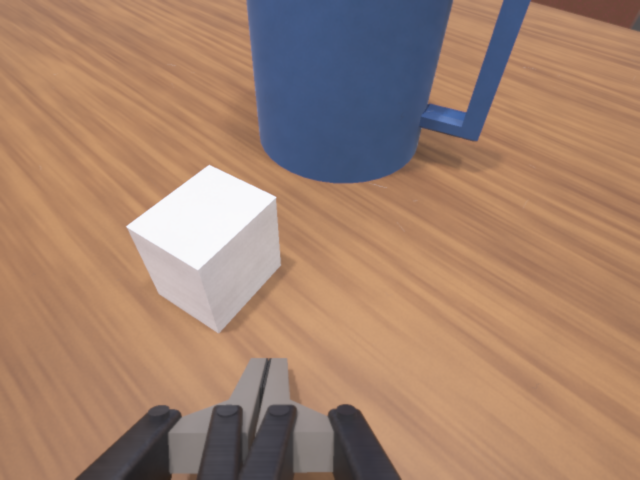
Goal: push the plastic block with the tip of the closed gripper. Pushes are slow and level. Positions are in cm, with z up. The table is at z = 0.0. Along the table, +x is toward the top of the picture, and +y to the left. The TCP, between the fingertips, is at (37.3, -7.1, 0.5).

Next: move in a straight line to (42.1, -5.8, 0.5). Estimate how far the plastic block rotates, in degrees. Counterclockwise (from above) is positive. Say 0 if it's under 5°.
29

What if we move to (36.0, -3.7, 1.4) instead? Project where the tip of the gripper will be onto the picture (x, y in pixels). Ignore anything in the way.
(141, 404)
